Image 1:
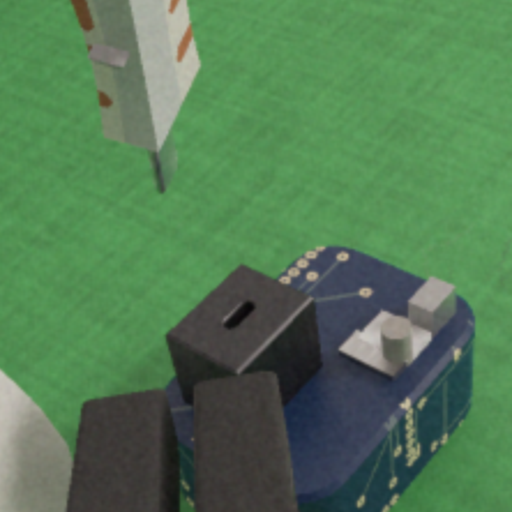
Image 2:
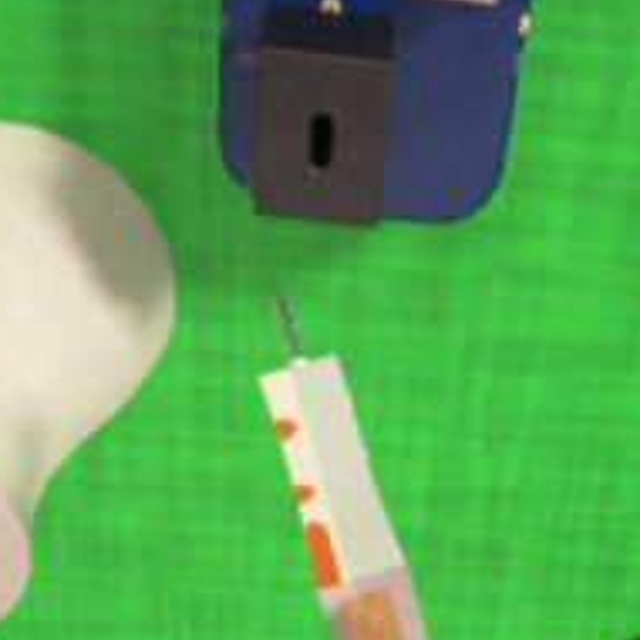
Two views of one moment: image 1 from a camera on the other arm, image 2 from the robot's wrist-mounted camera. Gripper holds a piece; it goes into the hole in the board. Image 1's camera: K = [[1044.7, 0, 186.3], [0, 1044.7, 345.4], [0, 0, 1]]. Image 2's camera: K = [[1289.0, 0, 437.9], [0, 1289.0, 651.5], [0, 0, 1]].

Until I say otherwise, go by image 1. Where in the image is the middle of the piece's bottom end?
(166, 177)

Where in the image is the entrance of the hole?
(239, 314)

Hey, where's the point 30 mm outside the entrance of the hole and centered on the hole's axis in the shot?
(205, 147)

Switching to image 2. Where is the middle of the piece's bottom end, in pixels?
(283, 313)

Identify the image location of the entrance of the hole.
(320, 142)

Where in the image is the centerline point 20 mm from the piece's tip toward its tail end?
(328, 464)

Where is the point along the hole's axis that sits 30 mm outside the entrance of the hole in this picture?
(309, 269)

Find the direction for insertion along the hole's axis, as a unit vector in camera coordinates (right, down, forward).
[-0.03, -0.66, 0.75]

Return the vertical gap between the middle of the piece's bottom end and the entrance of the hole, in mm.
28.3

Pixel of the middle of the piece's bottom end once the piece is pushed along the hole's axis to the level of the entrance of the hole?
(297, 190)

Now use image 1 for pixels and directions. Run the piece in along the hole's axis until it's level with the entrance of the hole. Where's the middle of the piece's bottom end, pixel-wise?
(204, 331)

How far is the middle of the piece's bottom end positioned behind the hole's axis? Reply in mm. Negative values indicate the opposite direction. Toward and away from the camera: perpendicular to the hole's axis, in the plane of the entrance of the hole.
-1.9

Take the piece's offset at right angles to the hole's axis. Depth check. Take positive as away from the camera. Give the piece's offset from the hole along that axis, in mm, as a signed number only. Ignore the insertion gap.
-1.9

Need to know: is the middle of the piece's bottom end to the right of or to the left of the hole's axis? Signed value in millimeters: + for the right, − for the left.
-5.4

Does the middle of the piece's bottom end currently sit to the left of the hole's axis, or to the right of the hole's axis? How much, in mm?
5.4 mm left

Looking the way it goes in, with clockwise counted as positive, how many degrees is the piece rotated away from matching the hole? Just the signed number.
-18

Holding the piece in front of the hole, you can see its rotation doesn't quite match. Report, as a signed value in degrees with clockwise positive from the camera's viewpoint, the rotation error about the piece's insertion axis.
-18 degrees

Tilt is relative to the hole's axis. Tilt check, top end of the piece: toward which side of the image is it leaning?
Right

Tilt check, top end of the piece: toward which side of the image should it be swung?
Left

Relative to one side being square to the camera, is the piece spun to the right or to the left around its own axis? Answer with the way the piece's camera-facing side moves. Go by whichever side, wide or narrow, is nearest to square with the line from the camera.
left

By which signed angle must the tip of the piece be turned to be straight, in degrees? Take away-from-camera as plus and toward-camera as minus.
-17°

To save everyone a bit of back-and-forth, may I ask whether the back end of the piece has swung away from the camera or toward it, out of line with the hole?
Toward
